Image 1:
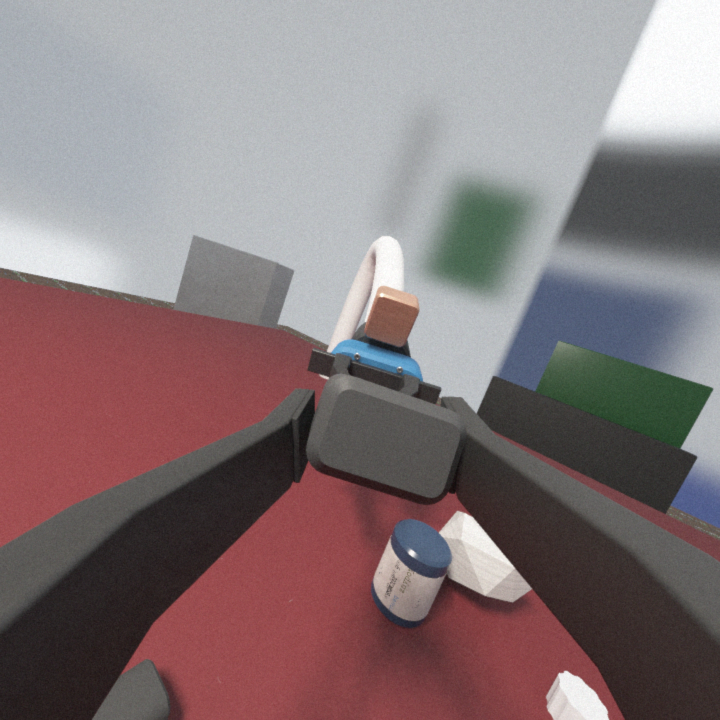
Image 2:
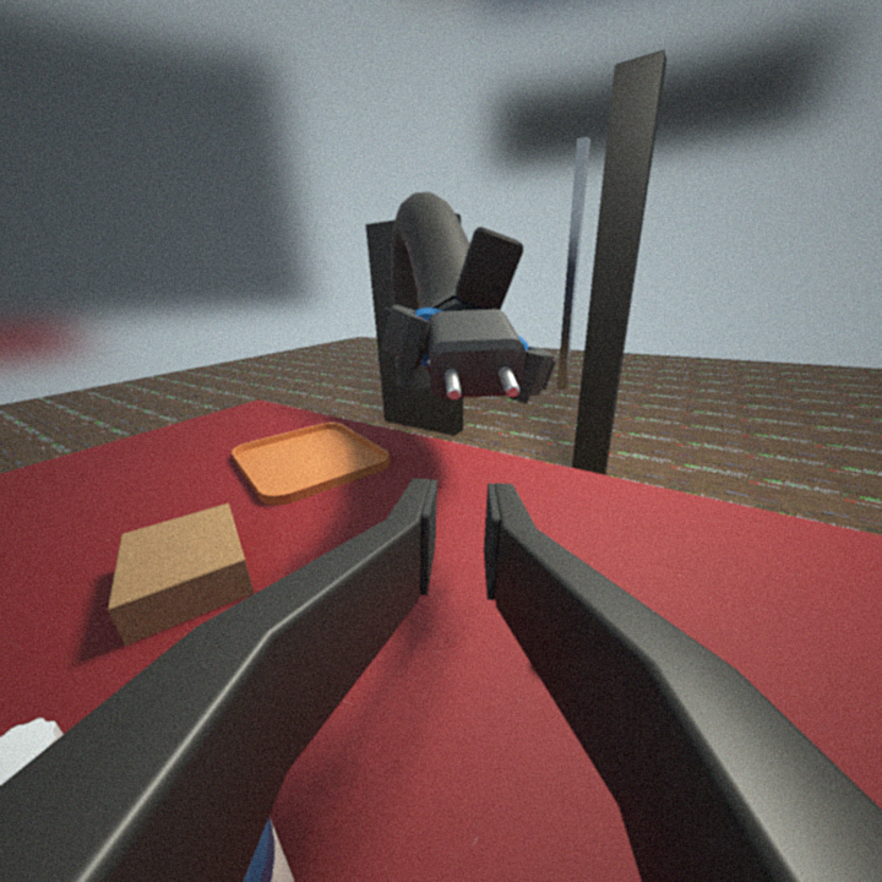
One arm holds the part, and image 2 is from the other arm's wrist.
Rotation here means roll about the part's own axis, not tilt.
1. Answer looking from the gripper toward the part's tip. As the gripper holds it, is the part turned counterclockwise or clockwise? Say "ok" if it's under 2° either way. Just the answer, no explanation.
Clockwise
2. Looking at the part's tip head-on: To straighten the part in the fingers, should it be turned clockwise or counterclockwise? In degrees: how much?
Clockwise, 16.4°
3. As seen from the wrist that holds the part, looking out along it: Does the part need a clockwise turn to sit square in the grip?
No
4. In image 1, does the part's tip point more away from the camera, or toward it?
Away
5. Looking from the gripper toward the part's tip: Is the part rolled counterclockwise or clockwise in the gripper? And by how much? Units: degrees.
Clockwise, 16.4°
